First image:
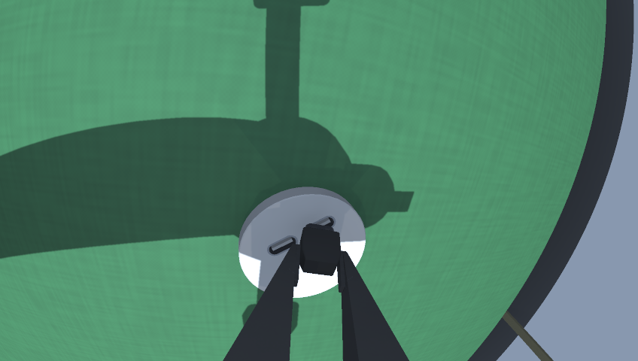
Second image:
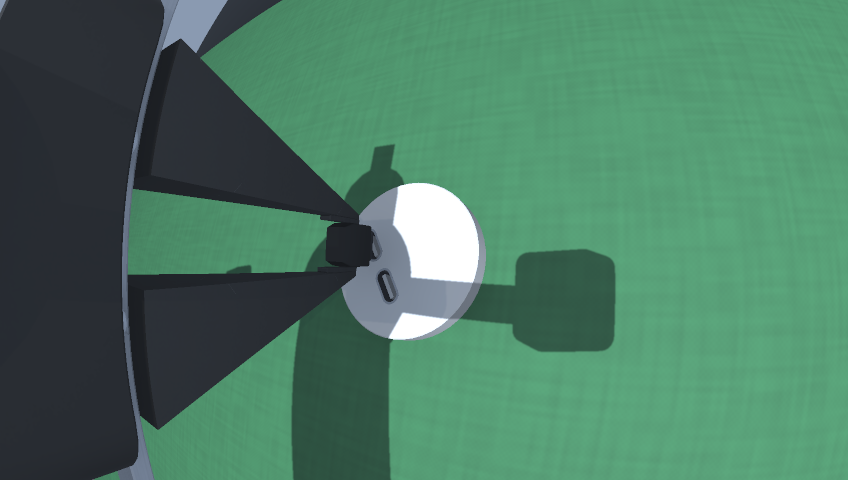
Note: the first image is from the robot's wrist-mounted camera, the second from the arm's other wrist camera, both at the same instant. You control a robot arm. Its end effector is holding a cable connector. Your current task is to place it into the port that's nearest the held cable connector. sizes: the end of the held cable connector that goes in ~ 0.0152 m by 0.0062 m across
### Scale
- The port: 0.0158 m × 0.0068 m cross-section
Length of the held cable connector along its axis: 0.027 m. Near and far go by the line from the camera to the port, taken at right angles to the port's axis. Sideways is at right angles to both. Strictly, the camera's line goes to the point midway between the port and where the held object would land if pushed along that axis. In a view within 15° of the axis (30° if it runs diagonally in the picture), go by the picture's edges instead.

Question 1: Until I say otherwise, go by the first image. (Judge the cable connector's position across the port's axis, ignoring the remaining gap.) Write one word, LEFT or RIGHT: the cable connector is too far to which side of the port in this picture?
LEFT
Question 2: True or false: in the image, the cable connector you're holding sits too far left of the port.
True
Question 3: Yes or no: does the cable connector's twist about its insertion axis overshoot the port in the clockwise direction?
Yes
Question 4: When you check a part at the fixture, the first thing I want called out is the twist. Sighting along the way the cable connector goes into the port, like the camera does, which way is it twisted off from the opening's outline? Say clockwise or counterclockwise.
clockwise
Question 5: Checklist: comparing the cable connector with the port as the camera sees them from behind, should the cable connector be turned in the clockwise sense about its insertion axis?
No
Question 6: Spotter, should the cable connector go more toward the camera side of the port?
No
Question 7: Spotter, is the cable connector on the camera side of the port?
Yes
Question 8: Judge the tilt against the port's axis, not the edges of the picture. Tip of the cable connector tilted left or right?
Right
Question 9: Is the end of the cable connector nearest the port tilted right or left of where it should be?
right
